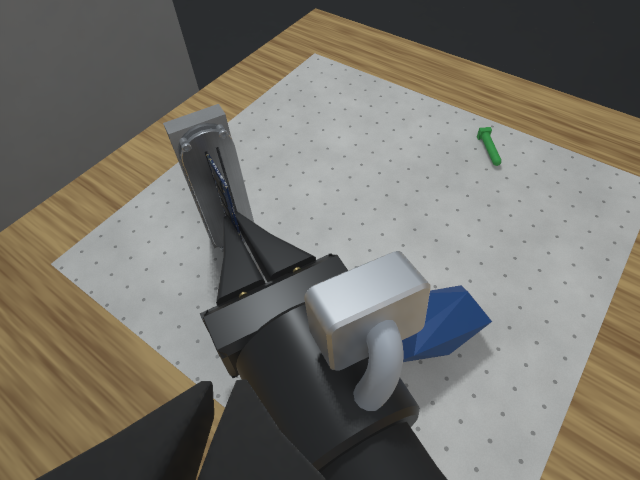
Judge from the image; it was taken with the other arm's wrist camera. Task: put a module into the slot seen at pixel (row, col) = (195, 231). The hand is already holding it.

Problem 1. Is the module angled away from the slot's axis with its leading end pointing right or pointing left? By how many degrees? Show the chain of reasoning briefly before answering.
Leading end at [222, 202]
30 mm back along its center line: [238, 231]
If it were straight, that would be at [238, 231]
The difference has a component of 0.1 px right
At about 1.5 px/mm, that's 0.1 / 1.5 = 0.1 mm
Its tail end leans asin(0.1 / 30) = 0° that way
Final answer: 0°
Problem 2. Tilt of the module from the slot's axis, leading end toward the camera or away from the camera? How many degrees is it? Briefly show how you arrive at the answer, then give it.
If it were straight, the module would be seen about 47° from end-on
It's seen about 47° from end-on
Its tail end leans 47 - 47 = 0°
Final answer: 0°
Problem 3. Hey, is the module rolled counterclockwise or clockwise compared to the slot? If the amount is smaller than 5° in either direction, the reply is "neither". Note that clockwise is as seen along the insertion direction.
neither
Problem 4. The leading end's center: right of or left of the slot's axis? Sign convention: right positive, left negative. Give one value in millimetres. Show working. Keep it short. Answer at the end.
Leading end at [222, 202], slot at [231, 195]
Gap along the axis ≈ 0.4 mm
Pushed straight in, it lands at [221, 201]
Its miss has a component of 11.3 px left
Scale that way ≈ 1.42 px/mm
Offset = 11.3 / 1.42 = 8.0 mm
Final answer: -8.0
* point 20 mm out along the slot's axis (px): [242, 214]
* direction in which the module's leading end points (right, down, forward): [-0.48, -0.70, 0.53]
